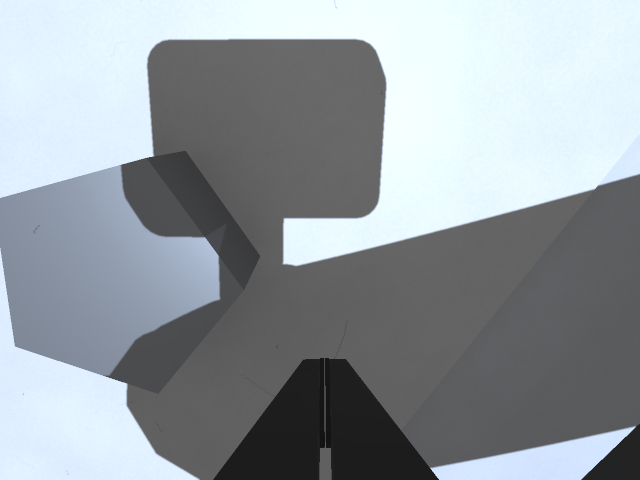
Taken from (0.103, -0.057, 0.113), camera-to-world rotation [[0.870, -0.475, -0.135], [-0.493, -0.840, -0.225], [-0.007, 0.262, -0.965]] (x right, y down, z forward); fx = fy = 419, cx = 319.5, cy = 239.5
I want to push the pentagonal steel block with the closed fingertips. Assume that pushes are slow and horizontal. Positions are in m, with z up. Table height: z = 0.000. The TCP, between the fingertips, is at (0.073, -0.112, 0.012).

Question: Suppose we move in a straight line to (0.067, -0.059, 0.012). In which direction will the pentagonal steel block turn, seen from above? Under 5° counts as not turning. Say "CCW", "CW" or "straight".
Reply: CCW

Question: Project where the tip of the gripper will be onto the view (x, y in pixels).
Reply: (200, 209)

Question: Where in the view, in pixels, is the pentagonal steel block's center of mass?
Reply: (136, 264)
